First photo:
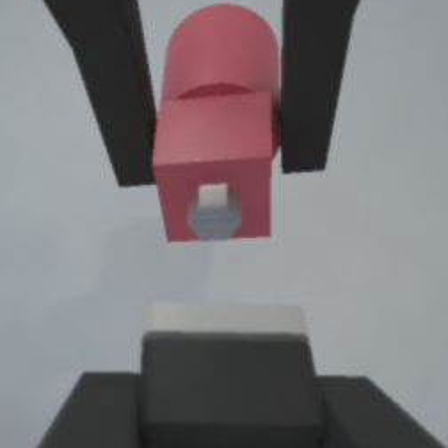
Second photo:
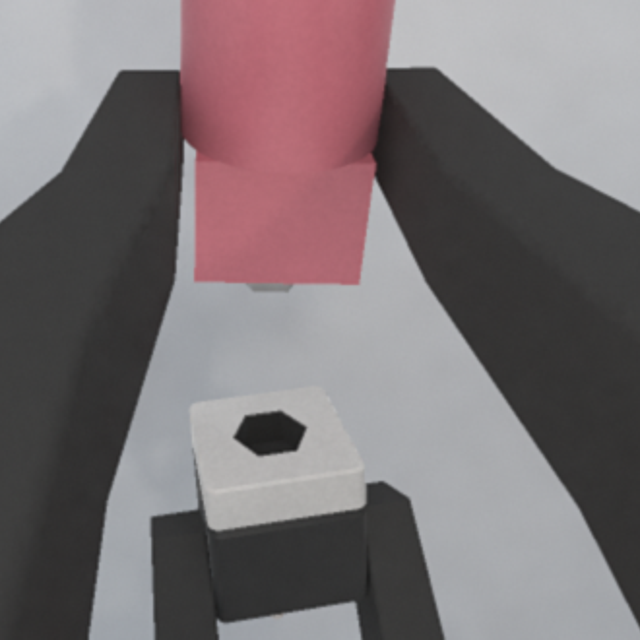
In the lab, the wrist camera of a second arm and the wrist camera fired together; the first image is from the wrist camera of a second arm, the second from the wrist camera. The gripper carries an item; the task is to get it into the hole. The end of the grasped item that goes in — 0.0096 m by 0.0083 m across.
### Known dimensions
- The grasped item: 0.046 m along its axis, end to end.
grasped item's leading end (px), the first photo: [214, 225]
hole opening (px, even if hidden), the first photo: [218, 355]
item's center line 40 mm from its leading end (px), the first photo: [220, 79]
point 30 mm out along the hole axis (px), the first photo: [211, 241]
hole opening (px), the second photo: [270, 432]
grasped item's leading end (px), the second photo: [268, 274]
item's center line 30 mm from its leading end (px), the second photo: [281, 64]
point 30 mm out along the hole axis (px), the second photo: [259, 249]
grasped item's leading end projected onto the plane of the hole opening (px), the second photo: [278, 452]
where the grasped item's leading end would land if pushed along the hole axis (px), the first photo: [221, 333]

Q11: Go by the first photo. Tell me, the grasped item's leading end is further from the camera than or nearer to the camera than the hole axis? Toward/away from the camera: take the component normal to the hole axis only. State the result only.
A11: nearer

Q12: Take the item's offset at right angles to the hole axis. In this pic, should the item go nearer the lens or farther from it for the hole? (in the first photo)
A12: Farther

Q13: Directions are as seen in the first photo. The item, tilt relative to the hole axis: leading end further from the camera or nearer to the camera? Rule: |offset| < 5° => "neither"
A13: further

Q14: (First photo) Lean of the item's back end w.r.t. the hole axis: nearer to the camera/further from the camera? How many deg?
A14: nearer, 12°

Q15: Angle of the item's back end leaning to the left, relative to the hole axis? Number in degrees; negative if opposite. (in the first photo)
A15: -5

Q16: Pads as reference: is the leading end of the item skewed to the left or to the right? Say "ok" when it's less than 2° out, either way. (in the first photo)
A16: ok

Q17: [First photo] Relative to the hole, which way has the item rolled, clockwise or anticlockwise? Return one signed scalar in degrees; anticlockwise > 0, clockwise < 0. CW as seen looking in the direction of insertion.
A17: -8
